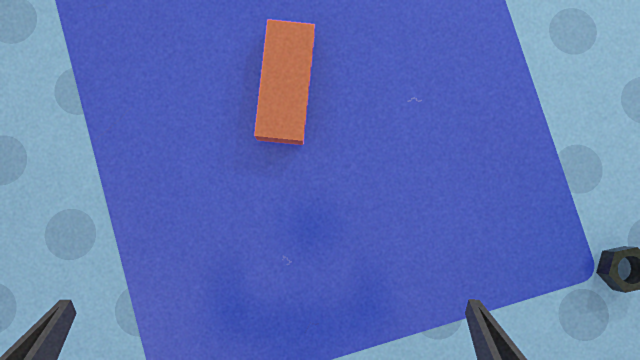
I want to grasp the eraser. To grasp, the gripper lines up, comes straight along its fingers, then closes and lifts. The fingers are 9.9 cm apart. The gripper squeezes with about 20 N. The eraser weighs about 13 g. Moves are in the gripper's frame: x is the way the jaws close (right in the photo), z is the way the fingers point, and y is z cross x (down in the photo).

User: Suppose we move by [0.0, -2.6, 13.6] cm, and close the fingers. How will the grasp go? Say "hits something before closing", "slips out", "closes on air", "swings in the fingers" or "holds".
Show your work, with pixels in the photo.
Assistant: Open fingertips: [180, 32] and [397, 34]
Their height above the table: 2.2 cm
Way in: clear.
Between the pads: nothing. They close 1.1 cm short of it.
Answer: closes on air
